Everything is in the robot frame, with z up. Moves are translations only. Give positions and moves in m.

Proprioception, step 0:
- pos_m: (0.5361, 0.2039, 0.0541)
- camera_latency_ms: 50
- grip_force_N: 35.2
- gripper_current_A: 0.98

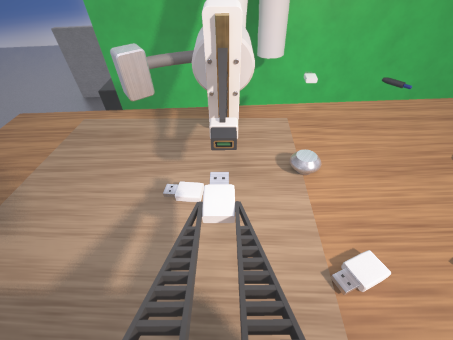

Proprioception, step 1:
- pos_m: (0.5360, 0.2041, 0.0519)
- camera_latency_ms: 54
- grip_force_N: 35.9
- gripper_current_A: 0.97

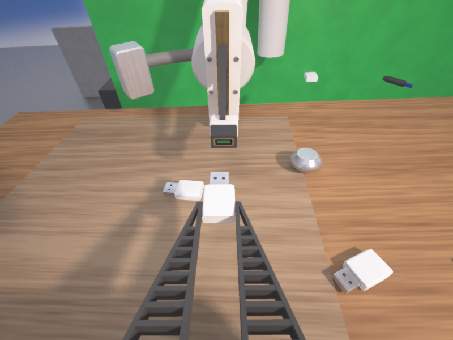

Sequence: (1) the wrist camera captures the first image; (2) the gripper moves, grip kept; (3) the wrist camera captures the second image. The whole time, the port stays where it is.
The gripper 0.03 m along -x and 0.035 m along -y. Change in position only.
(-0.0300, -0.0350, 0.0000)
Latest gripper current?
0.97 A
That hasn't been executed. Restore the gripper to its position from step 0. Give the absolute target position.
(0.5361, 0.2039, 0.0541)
